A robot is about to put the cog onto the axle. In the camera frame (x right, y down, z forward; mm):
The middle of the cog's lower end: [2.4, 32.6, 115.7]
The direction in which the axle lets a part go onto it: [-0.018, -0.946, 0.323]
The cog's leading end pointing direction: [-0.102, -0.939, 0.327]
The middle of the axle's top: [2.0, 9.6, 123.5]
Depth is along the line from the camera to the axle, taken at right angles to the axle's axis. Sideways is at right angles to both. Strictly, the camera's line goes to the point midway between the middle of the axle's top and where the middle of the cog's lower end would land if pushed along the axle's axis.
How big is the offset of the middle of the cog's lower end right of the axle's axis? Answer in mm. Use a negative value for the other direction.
0.0

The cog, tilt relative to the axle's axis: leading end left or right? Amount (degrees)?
left, 5 degrees

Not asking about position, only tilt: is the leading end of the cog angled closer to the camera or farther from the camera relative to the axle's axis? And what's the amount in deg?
0 degrees
